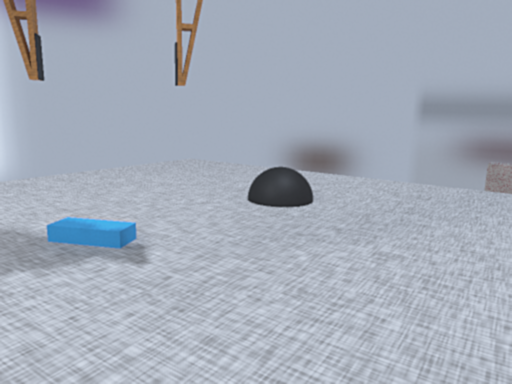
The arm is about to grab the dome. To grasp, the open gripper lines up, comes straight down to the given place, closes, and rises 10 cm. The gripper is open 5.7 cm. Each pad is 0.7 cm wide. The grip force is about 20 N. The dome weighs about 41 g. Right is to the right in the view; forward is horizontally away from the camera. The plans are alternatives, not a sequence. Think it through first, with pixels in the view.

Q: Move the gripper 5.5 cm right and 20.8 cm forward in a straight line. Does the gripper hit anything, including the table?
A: Path of the gripper's tip: [111, 82] to [245, 99]
Height above the table: 9.4 cm to 9.4 cm
Nothing is in the way.
Answer: No

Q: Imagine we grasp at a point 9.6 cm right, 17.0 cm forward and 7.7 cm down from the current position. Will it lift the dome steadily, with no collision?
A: Open fingertips: [257, 186] and [316, 184]
Their height above the table: 1.8 cm
Way in: clear.
The fingers overlap it by 1.1 cm from their tips.
They meet a corner or a slope.
That's too steep for friction to hold.
Answer: No.
